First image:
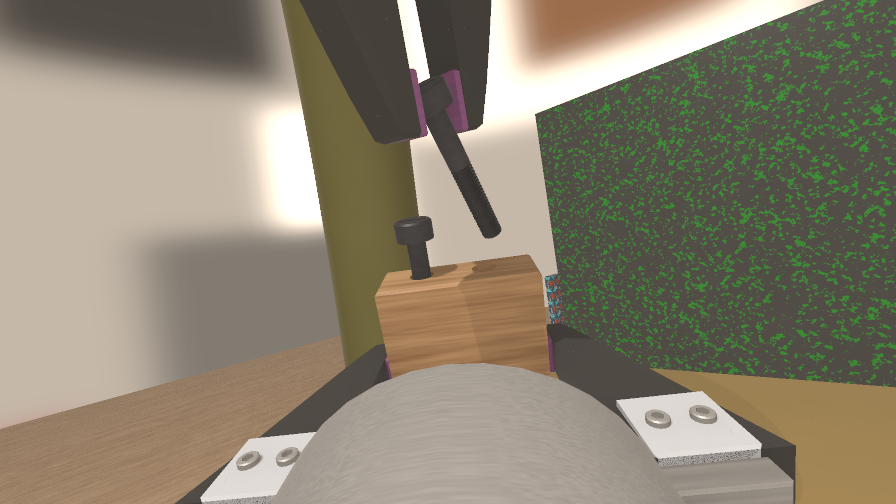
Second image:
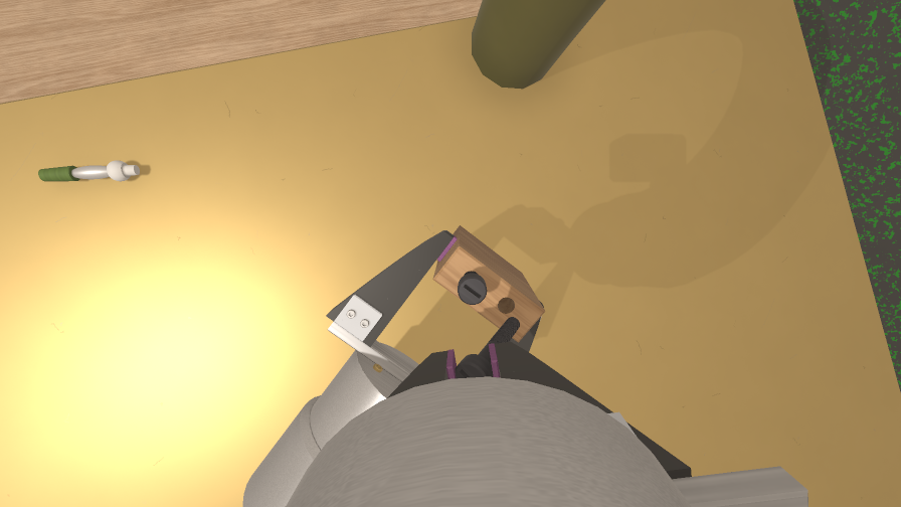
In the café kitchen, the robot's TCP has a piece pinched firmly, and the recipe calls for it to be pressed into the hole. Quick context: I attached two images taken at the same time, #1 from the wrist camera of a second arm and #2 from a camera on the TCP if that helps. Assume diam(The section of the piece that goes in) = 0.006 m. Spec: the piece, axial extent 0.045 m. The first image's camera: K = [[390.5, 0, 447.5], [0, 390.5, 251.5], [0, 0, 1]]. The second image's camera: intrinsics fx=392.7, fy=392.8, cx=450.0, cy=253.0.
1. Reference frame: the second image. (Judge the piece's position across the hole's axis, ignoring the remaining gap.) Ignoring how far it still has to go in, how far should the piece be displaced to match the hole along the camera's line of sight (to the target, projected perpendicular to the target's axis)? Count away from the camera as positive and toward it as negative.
-4.2 mm
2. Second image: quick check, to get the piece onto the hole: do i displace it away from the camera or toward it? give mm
toward the camera, 4.2 mm
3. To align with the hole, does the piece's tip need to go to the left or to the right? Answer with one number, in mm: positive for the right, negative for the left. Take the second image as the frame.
-0.3
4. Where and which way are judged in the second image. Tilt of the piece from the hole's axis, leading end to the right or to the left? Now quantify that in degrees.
24 degrees right
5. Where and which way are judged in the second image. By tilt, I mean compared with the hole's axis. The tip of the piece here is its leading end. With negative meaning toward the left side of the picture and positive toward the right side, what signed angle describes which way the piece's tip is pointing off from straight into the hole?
+24°
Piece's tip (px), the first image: (492, 232)
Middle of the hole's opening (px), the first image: (484, 267)
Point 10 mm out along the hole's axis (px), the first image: (480, 235)
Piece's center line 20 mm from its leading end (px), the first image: (464, 175)
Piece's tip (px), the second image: (513, 323)
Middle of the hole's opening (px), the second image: (506, 305)
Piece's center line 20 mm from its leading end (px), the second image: (496, 344)
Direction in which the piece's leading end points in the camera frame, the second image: [0.44, -0.24, 0.86]
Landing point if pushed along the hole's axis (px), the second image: (509, 313)
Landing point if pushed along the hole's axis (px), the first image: (496, 268)
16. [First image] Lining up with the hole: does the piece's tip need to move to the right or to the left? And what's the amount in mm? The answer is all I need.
3.7 mm left
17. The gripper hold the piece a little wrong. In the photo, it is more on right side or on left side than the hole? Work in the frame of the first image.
Right side
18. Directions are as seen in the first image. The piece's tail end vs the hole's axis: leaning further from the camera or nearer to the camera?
Nearer
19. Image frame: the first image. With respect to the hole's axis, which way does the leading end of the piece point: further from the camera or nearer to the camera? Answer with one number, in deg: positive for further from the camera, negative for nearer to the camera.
+19
